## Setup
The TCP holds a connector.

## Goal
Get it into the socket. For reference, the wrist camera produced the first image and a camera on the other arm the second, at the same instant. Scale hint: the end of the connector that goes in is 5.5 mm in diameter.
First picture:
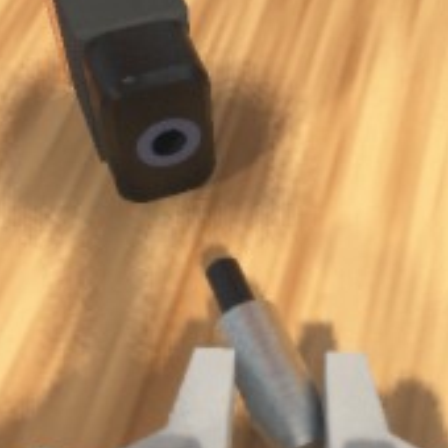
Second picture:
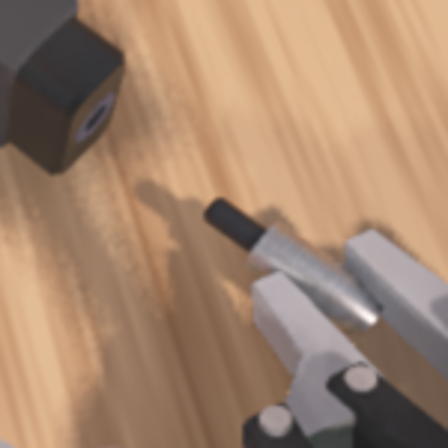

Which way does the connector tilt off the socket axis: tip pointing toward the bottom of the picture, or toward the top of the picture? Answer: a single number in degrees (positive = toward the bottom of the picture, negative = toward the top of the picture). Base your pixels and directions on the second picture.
1.7
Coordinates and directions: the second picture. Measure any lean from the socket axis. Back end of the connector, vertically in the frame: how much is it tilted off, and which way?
1.7°, up
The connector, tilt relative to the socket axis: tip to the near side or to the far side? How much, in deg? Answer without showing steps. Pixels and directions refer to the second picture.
far side, 0.6°
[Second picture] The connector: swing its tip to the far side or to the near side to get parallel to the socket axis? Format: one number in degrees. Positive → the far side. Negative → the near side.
-0.6
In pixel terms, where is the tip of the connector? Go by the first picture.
(220, 265)
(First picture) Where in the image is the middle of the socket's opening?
(168, 142)
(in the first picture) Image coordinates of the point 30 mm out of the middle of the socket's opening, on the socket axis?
(228, 283)
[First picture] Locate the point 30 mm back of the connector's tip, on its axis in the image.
(295, 430)
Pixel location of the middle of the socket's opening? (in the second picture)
(95, 117)
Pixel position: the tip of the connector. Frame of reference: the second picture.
(209, 206)
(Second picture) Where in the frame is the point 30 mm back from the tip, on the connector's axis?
(353, 310)
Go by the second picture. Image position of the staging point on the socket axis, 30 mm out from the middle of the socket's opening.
(227, 218)
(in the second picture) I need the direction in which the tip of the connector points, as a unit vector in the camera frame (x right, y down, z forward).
[-0.74, -0.59, 0.32]
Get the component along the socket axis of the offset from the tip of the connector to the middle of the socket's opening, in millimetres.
26.1 mm
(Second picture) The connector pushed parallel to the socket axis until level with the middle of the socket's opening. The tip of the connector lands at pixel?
(95, 118)
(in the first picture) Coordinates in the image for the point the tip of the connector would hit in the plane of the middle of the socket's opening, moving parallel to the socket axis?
(169, 144)
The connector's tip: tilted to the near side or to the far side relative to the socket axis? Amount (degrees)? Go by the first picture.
far side, 1.0°
